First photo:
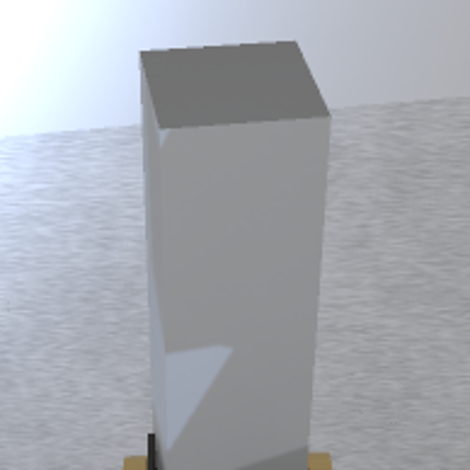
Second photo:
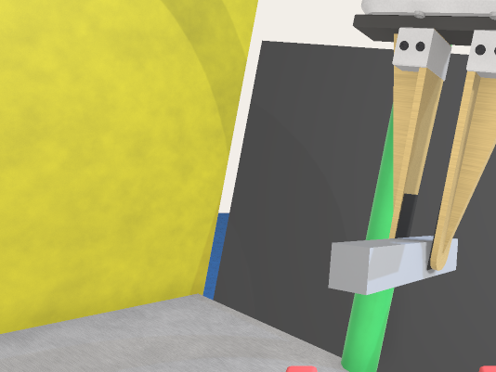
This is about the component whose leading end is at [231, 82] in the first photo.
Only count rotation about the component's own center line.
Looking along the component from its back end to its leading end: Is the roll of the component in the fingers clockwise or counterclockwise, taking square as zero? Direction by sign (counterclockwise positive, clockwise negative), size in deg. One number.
-9

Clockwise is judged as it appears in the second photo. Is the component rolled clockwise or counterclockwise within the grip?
counterclockwise

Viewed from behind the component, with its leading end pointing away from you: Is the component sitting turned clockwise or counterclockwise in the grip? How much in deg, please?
clockwise, 9 degrees
